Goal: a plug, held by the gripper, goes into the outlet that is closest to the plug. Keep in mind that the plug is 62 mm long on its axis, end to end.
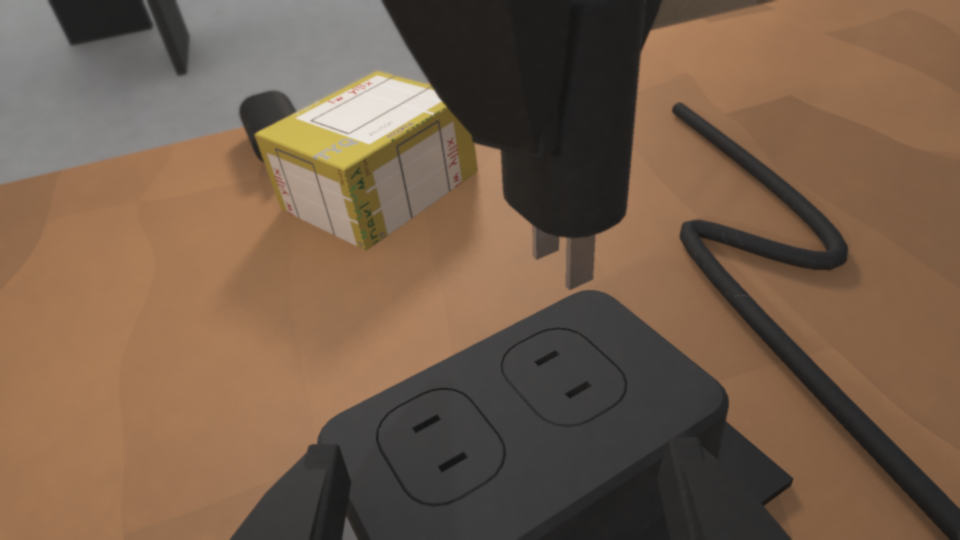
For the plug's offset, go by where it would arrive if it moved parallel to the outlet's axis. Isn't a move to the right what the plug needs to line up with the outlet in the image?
No
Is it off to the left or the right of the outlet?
right
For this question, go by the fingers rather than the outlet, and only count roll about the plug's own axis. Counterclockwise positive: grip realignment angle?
+24°
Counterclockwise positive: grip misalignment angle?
-24°
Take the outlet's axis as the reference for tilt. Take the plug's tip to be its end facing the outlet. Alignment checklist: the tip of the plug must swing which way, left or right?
right
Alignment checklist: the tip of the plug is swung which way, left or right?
left
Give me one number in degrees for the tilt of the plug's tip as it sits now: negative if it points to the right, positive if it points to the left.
+2°
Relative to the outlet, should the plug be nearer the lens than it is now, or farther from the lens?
Nearer
